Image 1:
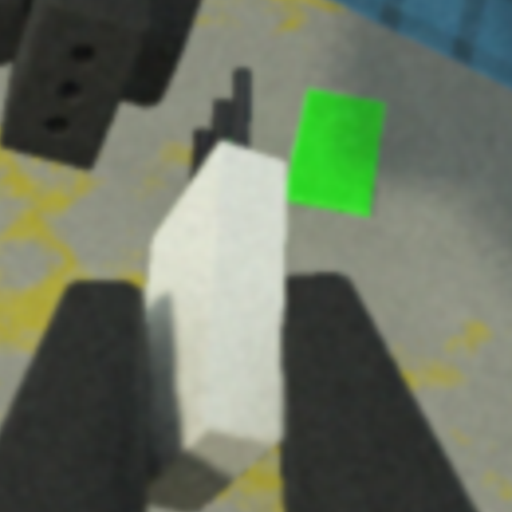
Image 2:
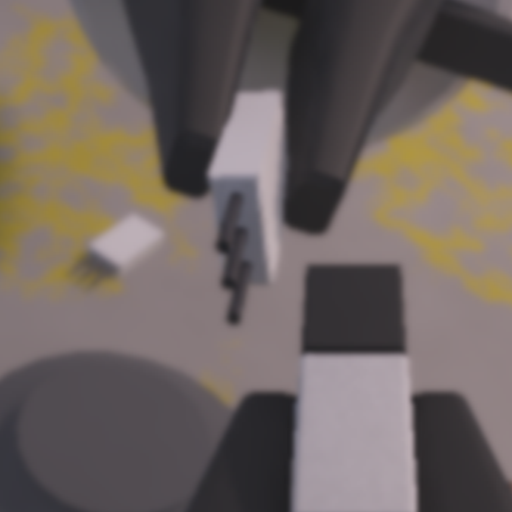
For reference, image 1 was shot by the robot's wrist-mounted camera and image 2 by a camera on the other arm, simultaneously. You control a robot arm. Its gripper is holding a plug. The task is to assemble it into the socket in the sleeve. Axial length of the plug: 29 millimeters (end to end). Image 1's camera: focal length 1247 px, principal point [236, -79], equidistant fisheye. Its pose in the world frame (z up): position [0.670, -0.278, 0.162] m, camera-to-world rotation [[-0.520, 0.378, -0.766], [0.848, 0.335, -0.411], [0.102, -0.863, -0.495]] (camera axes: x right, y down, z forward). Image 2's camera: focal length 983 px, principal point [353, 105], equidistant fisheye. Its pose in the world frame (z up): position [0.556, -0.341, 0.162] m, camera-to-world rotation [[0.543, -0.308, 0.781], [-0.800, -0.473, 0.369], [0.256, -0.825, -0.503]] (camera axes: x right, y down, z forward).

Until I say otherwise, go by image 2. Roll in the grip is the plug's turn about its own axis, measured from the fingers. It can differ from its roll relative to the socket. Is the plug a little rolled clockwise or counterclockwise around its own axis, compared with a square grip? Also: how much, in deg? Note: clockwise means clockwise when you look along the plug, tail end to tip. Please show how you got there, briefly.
Across its tip, its midline runs from [220, 284] to [235, 283]
Square in the fingers, that would run from [220, 281] to [235, 286]
So it's rolled about 25° clockwise
=> Clockwise, 25°
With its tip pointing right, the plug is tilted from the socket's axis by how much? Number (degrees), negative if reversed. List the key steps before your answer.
Tip at [228, 284]
20 mm back along its center line: [255, 177]
If it were straight, that would be at [249, 150]
The difference has a component of 7.1 px right
At about 10.05 px/mm, that's 7.1 / 10.05 = 0.7 mm
Its tail end leans asin(0.7 / 20) = 2° that way, so its tip points left
=> -2
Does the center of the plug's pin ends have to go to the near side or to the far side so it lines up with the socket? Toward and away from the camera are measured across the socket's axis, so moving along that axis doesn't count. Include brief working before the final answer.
Image 2: tip at [228, 284], socket at [353, 327]
Image 1: tip at [222, 104], socket at [70, 92]
Let g be the gap along the axis, d the offset away from image 2's camera, and s the offset to the right in image 2
s ≈ -10.6 mm
In image 2 it looks 3.5 mm out along the axis: 0.69 g - 0.72 d - 0.07 s = 3.5
In image 1 it looks -0.3 mm out along the axis: 0.63 g + 0.77 d - 0.08 s = -0.3
Solving: g = 1.3 mm, d = -2.6 mm
=> Far side
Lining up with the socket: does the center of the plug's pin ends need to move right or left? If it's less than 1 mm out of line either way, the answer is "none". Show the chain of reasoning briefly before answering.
Tip at [228, 284], socket at [353, 327]
Gap along the axis ≈ 1.3 mm
Pushed straight in, it lands at [226, 294]
Its miss has a component of 129.5 px left
Scale that way ≈ 12.24 px/mm
Offset = 129.5 / 12.24 = 10.6 mm
=> Right
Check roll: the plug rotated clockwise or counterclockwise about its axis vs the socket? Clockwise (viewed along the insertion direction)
Clockwise
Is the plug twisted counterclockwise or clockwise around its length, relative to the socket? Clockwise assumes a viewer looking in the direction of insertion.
Clockwise
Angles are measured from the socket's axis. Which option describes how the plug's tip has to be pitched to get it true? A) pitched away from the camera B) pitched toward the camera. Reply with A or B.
A
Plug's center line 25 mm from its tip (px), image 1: [204, 414]
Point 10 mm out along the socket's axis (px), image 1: [60, 187]
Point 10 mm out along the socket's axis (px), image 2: [353, 252]
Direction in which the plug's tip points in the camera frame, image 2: [-0.02, 0.37, -0.93]
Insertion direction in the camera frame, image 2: [0.00, 0.51, -0.86]
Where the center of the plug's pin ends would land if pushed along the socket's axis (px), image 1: [221, 92]
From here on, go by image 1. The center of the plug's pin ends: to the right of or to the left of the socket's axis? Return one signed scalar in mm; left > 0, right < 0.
-10.9
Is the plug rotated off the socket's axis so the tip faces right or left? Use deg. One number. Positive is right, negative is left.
4
